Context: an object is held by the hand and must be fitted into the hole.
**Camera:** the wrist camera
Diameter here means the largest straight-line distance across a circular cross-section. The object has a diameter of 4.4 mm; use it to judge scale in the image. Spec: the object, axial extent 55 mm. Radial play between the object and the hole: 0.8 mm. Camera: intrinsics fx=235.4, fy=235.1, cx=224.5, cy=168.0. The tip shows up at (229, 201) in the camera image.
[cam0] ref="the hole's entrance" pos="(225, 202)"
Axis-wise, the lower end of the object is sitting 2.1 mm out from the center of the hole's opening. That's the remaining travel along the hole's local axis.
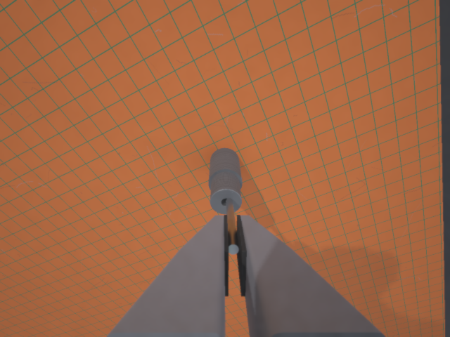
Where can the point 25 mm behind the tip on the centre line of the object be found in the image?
(230, 217)
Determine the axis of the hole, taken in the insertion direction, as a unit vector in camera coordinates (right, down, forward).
[-0.02, -0.50, 0.87]
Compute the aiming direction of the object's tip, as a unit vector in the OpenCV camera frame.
[-0.01, -0.21, 0.98]
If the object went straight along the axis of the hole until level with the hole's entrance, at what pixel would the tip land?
(229, 199)
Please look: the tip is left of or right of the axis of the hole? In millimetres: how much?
2.2 mm right
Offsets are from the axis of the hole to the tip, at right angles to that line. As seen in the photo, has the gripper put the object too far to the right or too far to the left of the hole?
It has put it too far to the right.
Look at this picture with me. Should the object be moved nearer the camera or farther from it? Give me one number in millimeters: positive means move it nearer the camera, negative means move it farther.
-2.5 mm
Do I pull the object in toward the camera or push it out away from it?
Push it out away from the camera, 2.5 mm.
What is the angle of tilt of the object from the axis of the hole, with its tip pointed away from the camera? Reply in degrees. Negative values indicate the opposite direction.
18
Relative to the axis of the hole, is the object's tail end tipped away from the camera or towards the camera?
Towards
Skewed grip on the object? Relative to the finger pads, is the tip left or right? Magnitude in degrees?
0°
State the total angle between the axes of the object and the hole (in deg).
18
